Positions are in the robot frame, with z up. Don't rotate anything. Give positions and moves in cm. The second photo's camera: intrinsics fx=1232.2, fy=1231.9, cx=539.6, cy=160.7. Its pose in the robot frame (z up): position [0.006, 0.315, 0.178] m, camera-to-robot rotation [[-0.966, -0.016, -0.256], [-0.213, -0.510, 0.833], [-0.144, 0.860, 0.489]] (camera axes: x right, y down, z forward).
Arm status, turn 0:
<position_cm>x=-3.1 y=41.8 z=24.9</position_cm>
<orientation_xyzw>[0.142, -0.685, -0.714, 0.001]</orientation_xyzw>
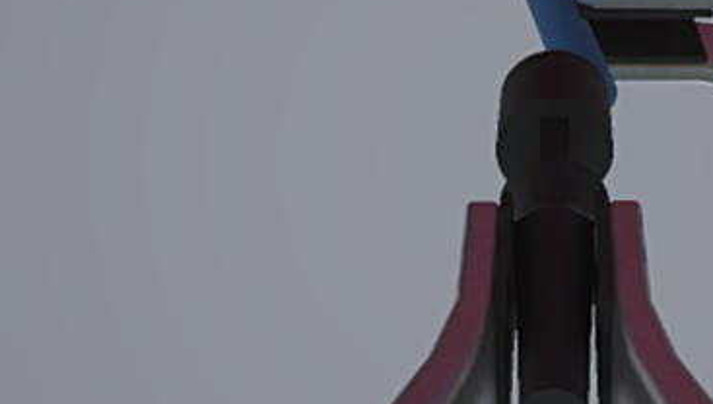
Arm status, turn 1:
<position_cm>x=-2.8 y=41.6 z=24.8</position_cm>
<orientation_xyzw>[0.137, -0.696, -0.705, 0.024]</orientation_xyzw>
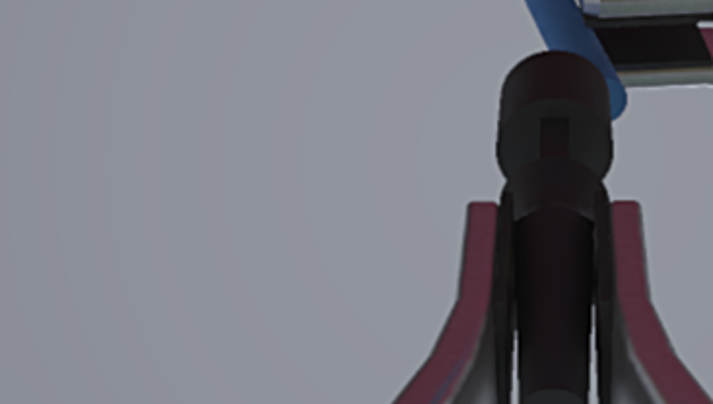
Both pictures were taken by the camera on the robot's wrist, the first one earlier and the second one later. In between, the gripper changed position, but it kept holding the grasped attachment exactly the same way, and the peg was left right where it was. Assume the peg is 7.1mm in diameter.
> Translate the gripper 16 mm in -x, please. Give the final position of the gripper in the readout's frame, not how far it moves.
x=-4.4 y=41.6 z=24.8
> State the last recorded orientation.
[0.137, -0.696, -0.705, 0.024]
